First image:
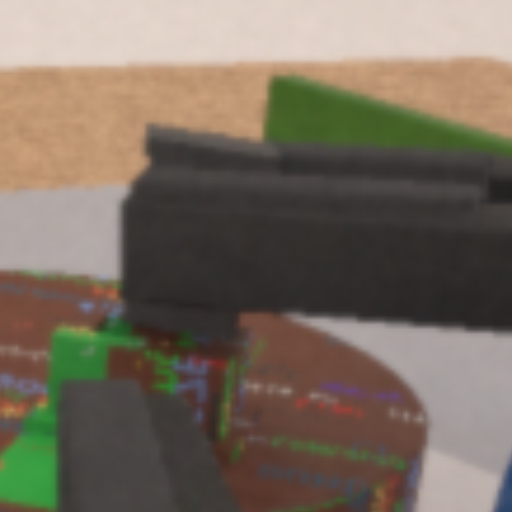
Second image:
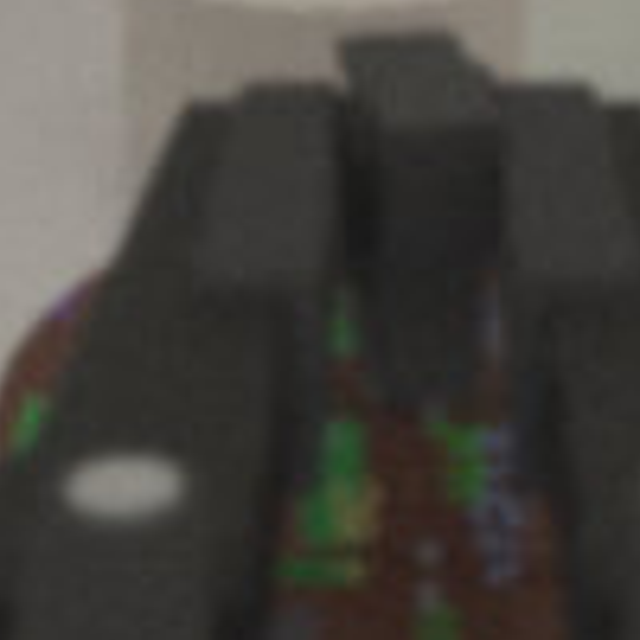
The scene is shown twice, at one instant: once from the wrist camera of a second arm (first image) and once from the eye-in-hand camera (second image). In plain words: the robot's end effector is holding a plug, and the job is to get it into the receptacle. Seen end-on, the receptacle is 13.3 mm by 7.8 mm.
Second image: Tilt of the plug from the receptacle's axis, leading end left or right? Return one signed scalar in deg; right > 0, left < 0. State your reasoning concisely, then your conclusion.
Leading end at (410, 352)
20 mm back along its center line: (419, 93)
If it were straight, that would be at (416, 84)
The difference has a component of 3.1 px right
At about 15.24 px/mm, that's 3.1 / 15.24 = 0.2 mm
Its rear end leans asin(0.2 / 20) = 1° that way, so its leading end points left
Answer: -1
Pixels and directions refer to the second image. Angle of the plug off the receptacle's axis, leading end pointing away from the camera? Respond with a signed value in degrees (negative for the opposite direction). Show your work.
If it were straight, the plug would be seen about 62° from end-on
It's seen about 58° from end-on
Its rear end leans 62 - 58 = 4° closer to the camera, so its leading end points farther from the camera
Answer: 4
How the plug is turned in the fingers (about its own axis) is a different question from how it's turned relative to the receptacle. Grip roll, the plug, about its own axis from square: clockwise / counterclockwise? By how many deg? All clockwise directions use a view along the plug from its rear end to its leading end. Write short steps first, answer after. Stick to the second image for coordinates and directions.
Across its leading end, its midline runs from (357, 357) to (462, 347)
Square in the fingers, that would run from (356, 351) to (464, 353)
So it's rolled about 14° counterclockwise
Answer: counterclockwise, 14°
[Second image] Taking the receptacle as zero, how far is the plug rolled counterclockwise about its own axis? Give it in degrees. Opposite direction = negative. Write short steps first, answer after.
Across its leading end, its midline runs from (357, 357) to (462, 347)
Matched to the receptacle, that would run from (356, 351) to (464, 353)
So it's rolled about 13° counterclockwise
Answer: 13
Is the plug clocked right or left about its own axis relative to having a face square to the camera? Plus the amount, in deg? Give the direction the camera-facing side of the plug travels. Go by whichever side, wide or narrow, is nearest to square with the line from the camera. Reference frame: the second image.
right, 14°
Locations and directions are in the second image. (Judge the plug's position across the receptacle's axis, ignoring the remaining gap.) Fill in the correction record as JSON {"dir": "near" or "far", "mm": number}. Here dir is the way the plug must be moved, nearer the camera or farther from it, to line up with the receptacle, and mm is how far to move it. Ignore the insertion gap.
{"dir": "far", "mm": 2.7}
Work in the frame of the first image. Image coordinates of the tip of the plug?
(177, 323)
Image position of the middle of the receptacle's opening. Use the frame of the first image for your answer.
(154, 331)
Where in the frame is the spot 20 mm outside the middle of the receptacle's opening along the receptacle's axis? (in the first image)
(172, 158)
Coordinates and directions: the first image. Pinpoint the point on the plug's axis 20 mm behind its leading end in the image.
(210, 151)
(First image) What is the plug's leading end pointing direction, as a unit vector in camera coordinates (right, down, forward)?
[-0.14, 0.91, 0.39]
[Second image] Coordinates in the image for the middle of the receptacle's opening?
(416, 352)
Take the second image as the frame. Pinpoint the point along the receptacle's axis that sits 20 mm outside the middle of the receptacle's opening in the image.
(422, 90)
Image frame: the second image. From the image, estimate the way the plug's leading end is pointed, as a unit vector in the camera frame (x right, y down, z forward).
[-0.03, 0.88, 0.48]
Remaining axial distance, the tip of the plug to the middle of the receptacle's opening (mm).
1.5 mm
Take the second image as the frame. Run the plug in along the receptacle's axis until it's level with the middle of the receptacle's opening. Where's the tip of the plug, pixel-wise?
(409, 371)
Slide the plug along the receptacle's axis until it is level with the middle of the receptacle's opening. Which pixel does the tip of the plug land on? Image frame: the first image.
(176, 336)
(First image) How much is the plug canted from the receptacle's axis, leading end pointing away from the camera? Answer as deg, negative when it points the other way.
0
